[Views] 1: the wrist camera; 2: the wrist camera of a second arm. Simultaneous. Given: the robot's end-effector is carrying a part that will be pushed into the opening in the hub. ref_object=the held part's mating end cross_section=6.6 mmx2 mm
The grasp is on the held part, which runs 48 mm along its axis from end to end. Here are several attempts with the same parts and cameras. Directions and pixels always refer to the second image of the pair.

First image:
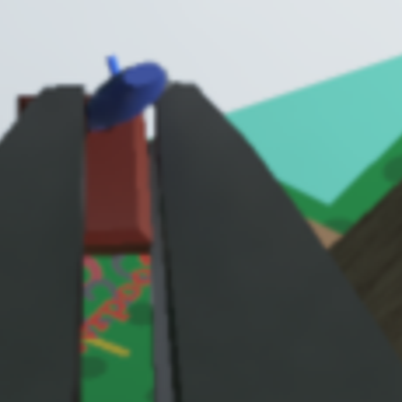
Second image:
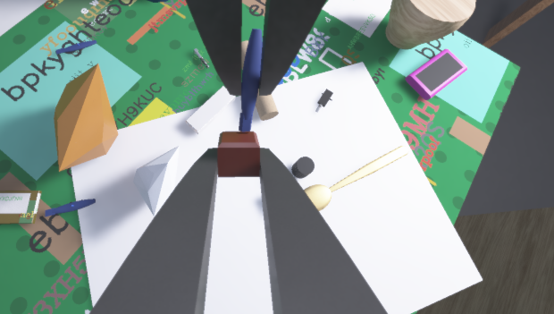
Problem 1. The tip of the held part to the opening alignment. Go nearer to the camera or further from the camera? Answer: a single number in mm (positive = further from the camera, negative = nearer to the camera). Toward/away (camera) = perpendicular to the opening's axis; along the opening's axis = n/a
0
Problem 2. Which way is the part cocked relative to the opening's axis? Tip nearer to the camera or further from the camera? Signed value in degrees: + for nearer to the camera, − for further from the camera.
-7
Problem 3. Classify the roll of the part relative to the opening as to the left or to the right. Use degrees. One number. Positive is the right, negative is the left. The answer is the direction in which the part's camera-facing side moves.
+16
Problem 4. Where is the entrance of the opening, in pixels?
(242, 133)
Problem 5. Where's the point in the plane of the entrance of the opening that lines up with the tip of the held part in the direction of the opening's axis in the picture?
(245, 132)
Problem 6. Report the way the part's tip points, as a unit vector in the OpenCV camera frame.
[-0.10, 0.92, 0.39]

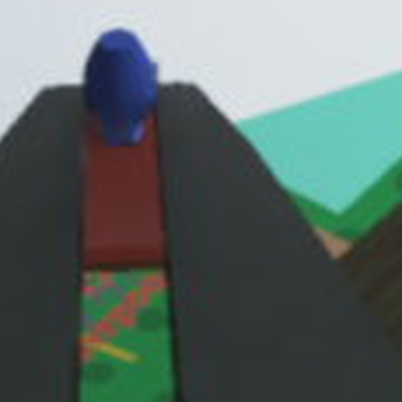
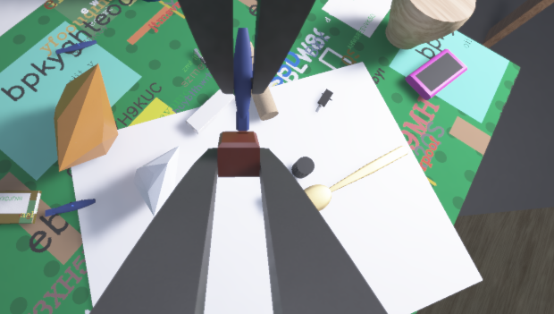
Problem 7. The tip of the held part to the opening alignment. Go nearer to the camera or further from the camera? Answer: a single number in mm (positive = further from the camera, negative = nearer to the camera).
0
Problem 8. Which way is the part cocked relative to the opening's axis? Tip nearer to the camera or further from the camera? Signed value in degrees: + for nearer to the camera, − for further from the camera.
0
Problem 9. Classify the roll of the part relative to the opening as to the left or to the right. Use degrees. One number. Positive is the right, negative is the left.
0
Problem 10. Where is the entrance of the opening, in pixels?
(242, 133)
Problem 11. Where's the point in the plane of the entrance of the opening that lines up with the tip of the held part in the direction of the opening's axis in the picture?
(242, 133)
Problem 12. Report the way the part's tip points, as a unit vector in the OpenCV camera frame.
[0.00, 0.96, 0.27]

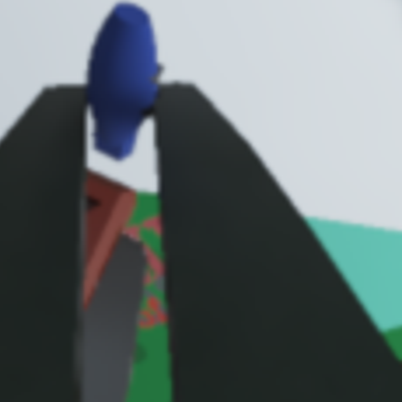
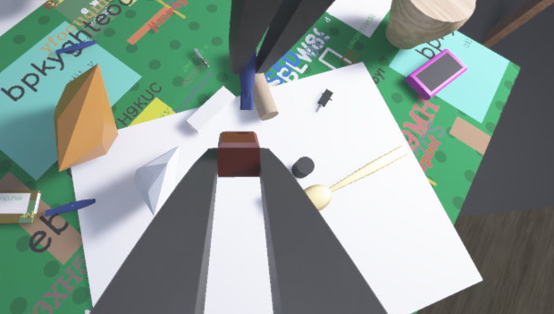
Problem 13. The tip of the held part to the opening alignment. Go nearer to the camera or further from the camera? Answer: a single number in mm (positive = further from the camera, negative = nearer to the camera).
-7
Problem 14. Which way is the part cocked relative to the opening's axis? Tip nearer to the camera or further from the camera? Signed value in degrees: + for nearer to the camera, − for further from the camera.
+7
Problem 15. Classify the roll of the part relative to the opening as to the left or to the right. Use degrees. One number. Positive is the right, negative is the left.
-1
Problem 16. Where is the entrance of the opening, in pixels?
(242, 133)
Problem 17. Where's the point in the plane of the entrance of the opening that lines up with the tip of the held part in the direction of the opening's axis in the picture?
(246, 129)
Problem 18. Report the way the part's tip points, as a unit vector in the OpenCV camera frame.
[-0.01, 0.99, 0.15]

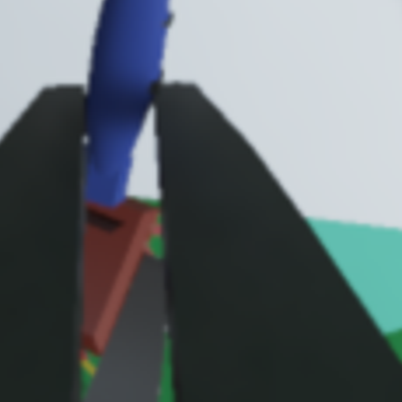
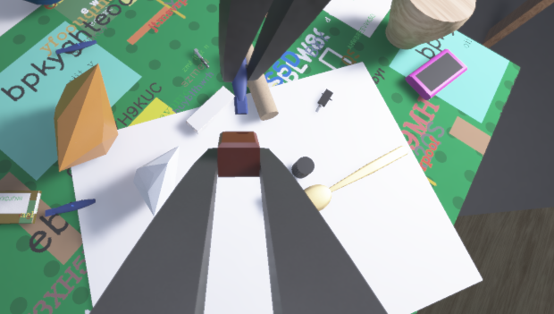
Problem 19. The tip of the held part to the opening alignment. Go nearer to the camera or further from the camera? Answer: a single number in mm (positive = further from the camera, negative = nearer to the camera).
-2
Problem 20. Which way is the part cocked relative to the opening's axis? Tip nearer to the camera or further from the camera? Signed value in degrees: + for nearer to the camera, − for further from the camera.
+30
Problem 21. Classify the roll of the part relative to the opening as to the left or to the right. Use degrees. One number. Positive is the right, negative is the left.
+6
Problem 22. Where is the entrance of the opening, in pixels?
(242, 133)
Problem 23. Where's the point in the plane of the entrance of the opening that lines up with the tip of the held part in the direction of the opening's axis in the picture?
(241, 132)
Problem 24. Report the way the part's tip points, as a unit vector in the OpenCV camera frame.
[0.08, 0.97, -0.25]

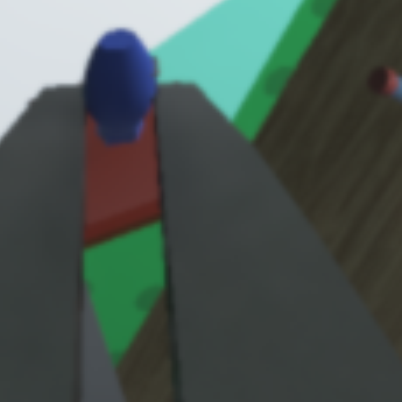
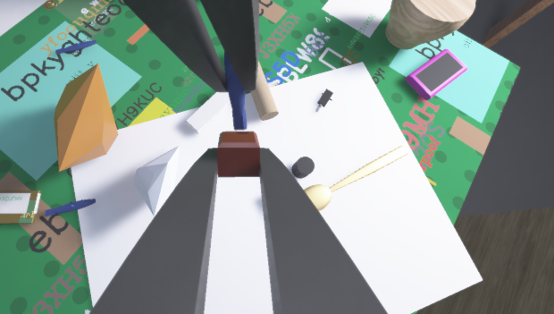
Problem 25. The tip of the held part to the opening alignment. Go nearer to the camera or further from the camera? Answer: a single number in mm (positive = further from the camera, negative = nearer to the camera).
+6
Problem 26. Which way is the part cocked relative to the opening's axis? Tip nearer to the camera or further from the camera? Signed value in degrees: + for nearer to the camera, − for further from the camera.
+2
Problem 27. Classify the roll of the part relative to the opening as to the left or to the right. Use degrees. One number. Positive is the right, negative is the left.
-12
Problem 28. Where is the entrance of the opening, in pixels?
(242, 133)
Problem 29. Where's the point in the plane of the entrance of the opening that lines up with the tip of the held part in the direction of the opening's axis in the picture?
(240, 136)
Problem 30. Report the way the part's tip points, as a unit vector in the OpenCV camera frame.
[0.09, 0.97, 0.23]

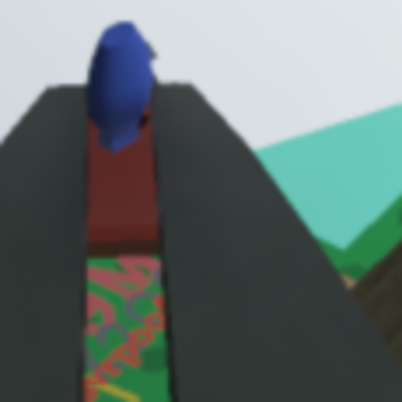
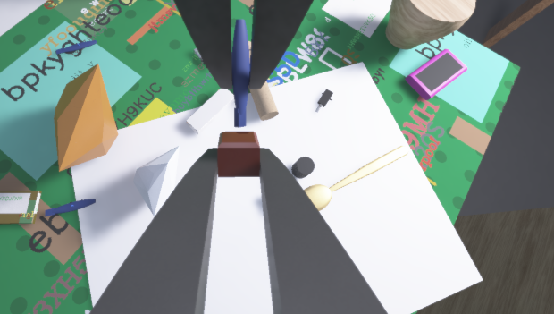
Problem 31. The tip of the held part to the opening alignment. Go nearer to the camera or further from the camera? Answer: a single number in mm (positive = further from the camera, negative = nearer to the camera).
+4
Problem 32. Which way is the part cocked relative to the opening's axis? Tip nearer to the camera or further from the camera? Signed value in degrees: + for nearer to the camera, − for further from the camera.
-2
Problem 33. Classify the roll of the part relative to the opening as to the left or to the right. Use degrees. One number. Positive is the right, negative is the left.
+30
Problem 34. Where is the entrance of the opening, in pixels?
(242, 133)
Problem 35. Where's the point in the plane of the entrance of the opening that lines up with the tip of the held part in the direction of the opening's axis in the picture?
(241, 135)
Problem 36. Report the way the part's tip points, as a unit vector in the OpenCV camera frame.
[0.01, 0.95, 0.30]
